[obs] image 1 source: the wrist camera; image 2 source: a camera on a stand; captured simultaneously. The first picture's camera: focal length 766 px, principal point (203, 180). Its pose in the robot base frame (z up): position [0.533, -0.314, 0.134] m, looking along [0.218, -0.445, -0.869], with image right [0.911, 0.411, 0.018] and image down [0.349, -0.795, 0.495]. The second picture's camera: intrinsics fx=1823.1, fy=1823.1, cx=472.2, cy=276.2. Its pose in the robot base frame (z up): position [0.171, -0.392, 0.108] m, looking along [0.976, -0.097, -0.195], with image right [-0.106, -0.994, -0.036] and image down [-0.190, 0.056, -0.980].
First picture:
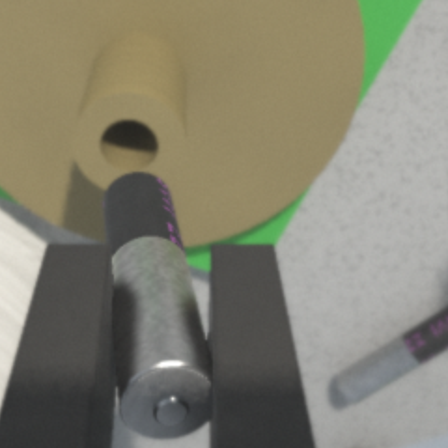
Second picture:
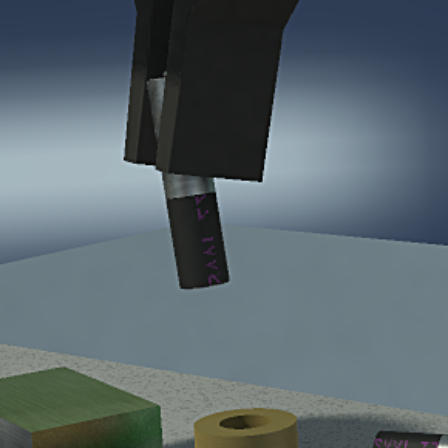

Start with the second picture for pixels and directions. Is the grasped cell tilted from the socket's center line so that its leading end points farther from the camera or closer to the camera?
closer

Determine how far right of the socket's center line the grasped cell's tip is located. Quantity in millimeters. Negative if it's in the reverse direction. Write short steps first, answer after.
Leading end at (205, 285), socket at (245, 421)
Gap along the axis ≈ 29.8 mm
Pushed straight in, it lands at (214, 422)
Its miss has a component of 31.1 px left
Scale that way ≈ 4.74 px/mm
Offset = 31.1 / 4.74 = 6.6 mm
=> -6.6

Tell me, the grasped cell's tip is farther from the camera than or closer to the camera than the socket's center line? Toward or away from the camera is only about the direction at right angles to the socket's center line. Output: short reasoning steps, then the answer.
The second picture: leading end at (205, 285), socket at (245, 421)
The first picture: leading end at (137, 201), socket at (129, 145)
Let g be the gap along the axis, d the offset away from the second picture's camera, and s the offset to the right in the second picture
s ≈ -6.6 mm
In the second picture it looks 29.0 mm out along the axis: 0.96 g + 0.27 d = 29.0
In the first picture it looks 2.4 mm across the axis (right is positive): 0.98 d - 0.21 s = 2.4
Solving: g = 29.9 mm, d = 1.0 mm
=> farther

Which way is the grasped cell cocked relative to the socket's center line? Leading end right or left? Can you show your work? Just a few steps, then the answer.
Leading end at (205, 285)
20 mm back along its center line: (190, 191)
If it were straight, that would be at (198, 191)
The difference has a component of 8.9 px left
At about 4.85 px/mm, that's 8.9 / 4.85 = 1.8 mm
Its rear end leans asin(1.8 / 20) = 5° that way, so its leading end points right
=> right

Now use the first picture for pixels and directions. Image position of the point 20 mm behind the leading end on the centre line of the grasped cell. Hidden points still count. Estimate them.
(149, 274)

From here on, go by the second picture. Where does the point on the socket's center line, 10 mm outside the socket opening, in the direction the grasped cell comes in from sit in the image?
(242, 376)

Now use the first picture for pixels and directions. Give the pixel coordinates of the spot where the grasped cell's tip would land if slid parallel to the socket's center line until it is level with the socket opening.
(146, 118)

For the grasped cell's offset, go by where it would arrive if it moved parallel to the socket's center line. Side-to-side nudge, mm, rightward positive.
-2.5 mm

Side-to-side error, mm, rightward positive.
2.5 mm
